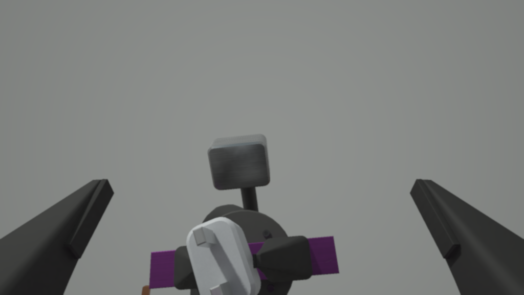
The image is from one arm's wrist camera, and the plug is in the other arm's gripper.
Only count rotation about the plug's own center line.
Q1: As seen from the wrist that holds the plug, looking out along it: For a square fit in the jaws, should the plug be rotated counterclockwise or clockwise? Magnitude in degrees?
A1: counterclockwise, 17.1°

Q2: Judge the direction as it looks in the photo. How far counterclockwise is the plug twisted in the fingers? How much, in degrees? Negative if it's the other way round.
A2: 17.1

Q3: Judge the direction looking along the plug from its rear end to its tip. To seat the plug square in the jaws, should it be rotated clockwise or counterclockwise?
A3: counterclockwise

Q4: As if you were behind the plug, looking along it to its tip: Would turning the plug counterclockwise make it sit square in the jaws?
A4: yes
